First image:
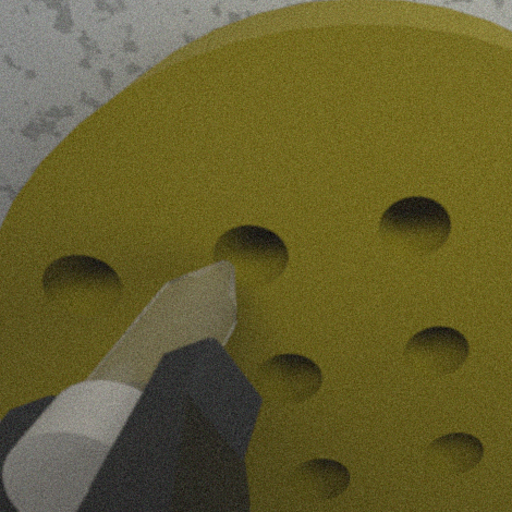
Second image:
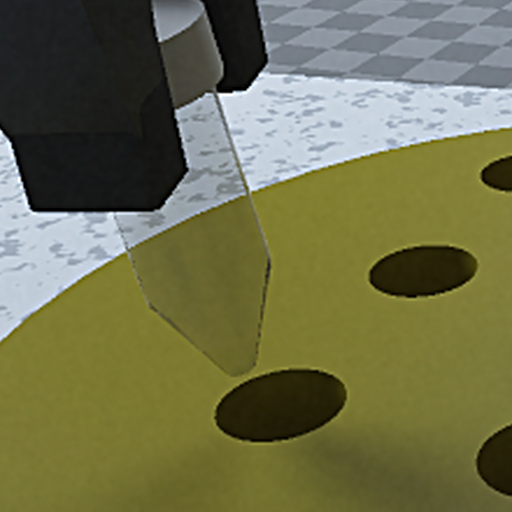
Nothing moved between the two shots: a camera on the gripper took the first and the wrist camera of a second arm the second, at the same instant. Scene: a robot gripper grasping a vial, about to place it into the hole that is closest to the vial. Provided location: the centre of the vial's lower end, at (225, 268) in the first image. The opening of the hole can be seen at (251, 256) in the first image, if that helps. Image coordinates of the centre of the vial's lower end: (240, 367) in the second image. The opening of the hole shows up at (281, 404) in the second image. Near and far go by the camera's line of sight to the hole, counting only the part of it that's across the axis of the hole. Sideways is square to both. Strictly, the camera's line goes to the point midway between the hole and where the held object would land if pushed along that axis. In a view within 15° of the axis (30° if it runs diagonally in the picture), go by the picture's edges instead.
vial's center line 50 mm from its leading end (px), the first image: (105, 444)
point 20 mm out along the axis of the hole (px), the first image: (233, 309)
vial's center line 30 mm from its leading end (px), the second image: (181, 200)
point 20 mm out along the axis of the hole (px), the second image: (265, 292)
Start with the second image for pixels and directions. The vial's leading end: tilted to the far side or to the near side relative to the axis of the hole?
far side
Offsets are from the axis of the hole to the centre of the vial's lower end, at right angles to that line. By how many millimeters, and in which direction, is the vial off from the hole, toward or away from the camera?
1 mm toward the camera
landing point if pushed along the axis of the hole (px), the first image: (233, 248)
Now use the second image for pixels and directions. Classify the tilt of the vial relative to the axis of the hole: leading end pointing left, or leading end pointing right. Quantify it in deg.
right, 9°
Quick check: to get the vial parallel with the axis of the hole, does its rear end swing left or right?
right
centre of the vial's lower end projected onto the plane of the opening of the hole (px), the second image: (248, 413)
